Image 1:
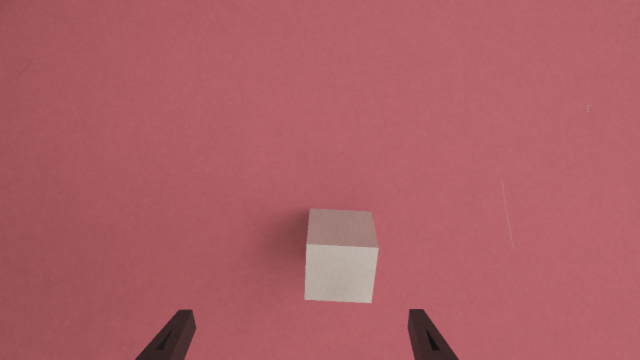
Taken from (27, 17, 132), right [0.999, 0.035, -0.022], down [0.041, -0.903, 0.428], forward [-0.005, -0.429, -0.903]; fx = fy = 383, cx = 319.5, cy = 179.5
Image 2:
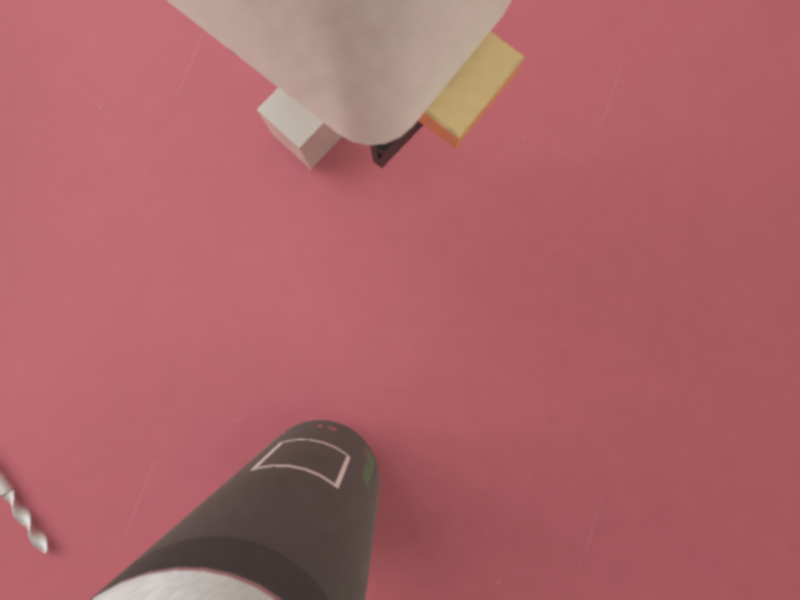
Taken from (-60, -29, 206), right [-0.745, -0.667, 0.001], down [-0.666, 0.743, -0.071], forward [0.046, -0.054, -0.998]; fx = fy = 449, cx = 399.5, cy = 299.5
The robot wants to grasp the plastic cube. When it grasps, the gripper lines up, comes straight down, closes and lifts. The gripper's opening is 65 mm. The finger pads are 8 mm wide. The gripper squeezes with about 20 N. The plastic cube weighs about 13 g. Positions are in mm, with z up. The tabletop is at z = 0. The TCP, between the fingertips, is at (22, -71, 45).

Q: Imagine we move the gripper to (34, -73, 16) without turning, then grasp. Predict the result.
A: It's held firmly, and lifts cleanly.

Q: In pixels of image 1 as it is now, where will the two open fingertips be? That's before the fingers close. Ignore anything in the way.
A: (253, 266) and (426, 265)

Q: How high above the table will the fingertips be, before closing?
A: 16 mm

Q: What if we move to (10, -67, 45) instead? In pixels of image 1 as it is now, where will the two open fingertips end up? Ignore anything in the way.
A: (154, 307) and (371, 306)
